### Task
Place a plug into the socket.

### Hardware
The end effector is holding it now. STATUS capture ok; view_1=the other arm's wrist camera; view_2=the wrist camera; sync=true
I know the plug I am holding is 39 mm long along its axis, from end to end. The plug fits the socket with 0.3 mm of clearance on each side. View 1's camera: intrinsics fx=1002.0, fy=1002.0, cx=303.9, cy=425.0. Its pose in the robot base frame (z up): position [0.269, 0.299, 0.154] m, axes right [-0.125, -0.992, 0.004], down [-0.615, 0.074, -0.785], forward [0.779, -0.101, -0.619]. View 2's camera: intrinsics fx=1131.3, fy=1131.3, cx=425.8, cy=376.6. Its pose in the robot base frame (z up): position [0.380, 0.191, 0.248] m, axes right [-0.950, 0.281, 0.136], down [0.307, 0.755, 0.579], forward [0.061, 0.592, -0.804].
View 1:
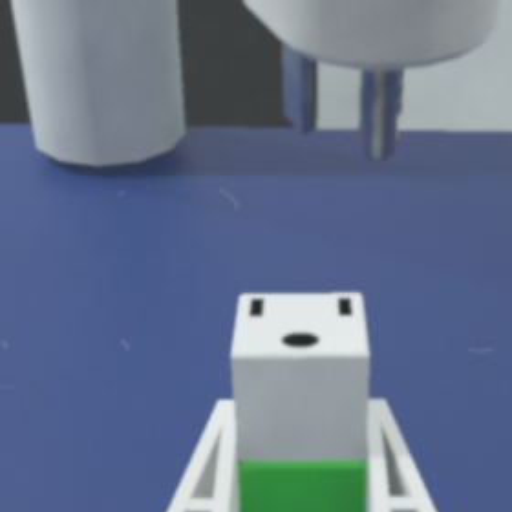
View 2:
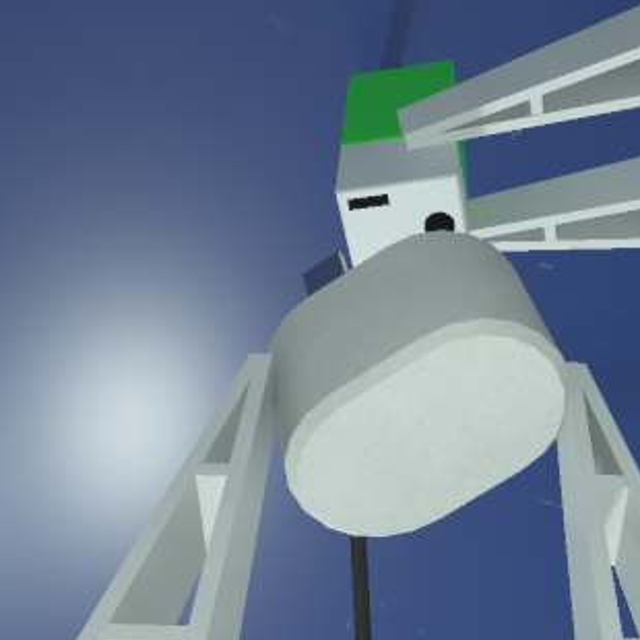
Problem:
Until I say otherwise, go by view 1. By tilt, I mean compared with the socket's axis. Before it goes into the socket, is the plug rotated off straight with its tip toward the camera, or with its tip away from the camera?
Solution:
It's rotated with its tip away from the camera.
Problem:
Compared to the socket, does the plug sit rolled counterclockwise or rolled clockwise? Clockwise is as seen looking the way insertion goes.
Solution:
counterclockwise
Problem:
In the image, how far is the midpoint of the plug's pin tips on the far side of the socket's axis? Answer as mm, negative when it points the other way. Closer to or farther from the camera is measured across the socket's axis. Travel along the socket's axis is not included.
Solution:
3.0
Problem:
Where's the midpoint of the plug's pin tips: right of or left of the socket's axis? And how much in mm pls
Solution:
right, 7.7 mm
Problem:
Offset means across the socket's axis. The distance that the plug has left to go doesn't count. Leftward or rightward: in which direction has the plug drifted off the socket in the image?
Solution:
Rightward
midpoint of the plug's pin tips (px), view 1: (358, 133)
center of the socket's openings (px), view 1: (300, 321)
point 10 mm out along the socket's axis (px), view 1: (299, 253)
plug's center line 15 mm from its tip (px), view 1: (361, 15)
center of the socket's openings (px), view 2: (405, 230)
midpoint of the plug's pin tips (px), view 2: (375, 275)
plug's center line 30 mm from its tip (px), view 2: (416, 394)
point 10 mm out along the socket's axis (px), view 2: (404, 262)
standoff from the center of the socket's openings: 25.3 mm
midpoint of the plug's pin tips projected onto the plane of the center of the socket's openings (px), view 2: (380, 192)
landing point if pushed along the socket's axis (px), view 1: (355, 312)
